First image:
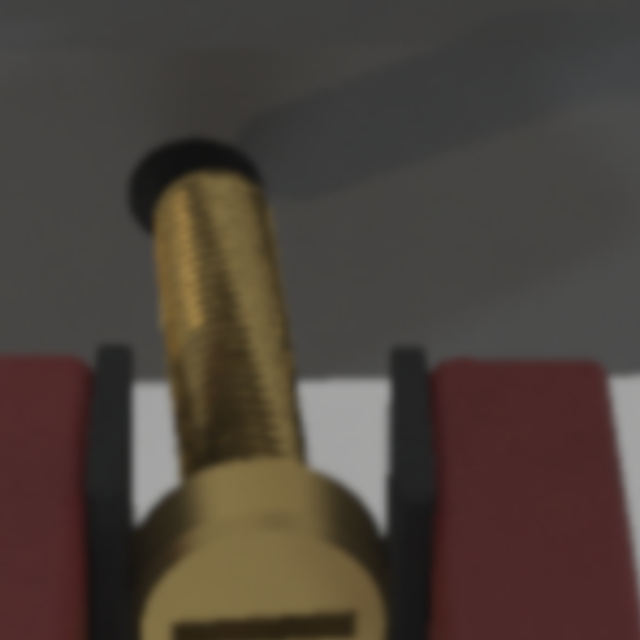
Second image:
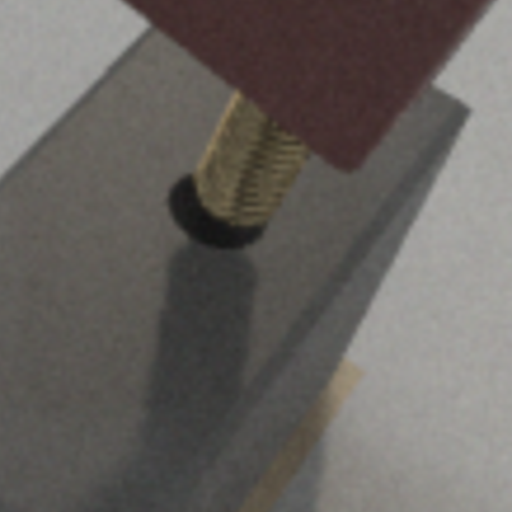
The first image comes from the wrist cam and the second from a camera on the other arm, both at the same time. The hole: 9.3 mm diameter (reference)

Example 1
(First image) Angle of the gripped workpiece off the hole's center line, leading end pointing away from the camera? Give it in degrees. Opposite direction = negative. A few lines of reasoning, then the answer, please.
If it were straight, the gripped workpiece would be seen about 37° from end-on
It's seen about 31° from end-on
Its tail end leans 37 - 31 = 6° toward the camera, so its leading end points away from the camera
So: +6
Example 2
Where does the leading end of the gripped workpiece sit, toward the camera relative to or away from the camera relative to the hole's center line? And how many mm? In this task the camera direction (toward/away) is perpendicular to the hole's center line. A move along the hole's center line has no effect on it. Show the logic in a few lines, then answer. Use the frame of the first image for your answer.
The first image: leading end at x=212, y=220, hole at x=196, y=194
The second image: leading end at x=236, y=190, hole at x=218, y=209
Let g be the gap along the axis, d the offset away from the first image's camera, and s the offset to the right in the first image
s ≈ 1.1 mm
In the first image it looks 1.6 mm out along the axis: 0.59 g + 0.8 d = 1.6
In the second image it looks 0.9 mm across the axis (right is positive): -0.96 d - 0.29 s = 0.9
Solving: g = 4.4 mm, d = -1.3 mm
So: toward, 1.3 mm
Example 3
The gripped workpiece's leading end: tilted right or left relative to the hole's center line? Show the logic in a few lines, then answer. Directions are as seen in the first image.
Leading end at x=212, y=220
30 mm back along its center line: x=245, y=483
If it were straight, that would be at x=205, y=525
The difference has a component of 38.8 px right
At about 16.83 px/mm, that's 38.8 / 16.83 = 2.3 mm
Its tail end leans asin(2.3 / 30) = 4° that way, so its leading end points left
So: left
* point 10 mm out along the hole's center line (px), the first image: x=193, y=287
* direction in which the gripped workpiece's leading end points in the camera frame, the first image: [-0.05, -0.58, 0.81]
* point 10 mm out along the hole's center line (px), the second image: x=247, y=132
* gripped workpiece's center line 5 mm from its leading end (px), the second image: x=254, y=157
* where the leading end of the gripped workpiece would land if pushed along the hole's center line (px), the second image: x=223, y=224
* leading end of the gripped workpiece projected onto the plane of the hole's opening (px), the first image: x=213, y=179
